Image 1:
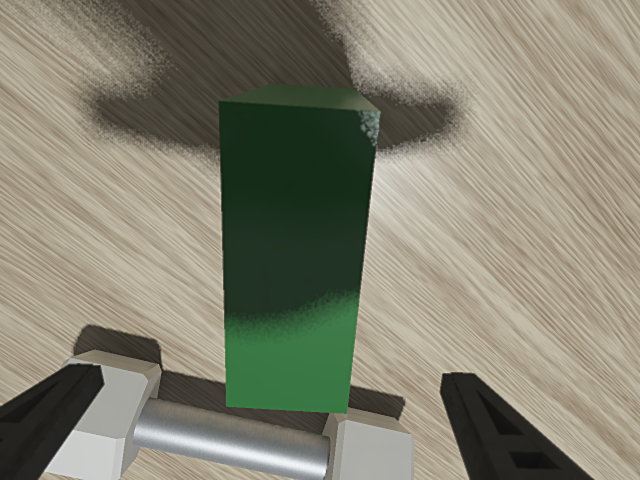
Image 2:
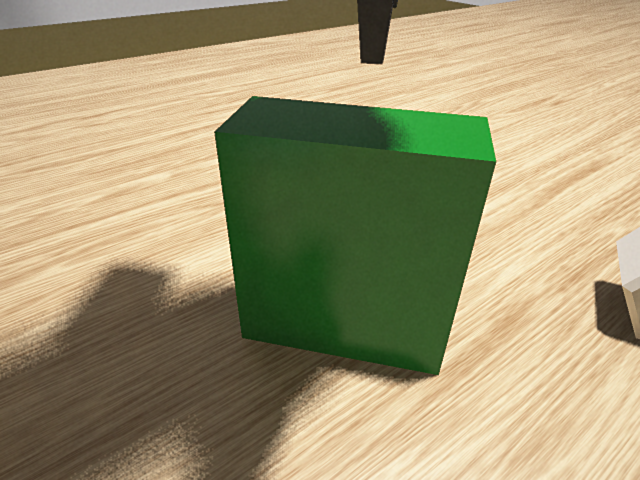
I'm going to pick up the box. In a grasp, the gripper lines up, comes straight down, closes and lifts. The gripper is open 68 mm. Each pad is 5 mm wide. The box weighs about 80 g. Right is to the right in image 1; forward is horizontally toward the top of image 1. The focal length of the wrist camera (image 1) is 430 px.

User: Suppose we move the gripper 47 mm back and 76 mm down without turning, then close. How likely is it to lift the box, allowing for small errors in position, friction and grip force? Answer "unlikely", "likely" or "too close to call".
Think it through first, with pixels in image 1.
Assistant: Open fingertips: (215, 342) and (382, 346)
Their height above the table: 54 mm
Way in: clear.
Between the pads: nothing. They close 6 mm to the side of it.
Answer: unlikely

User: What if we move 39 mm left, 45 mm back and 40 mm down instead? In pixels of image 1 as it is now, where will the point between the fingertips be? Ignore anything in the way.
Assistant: (174, 407)

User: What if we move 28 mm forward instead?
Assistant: (264, 249)
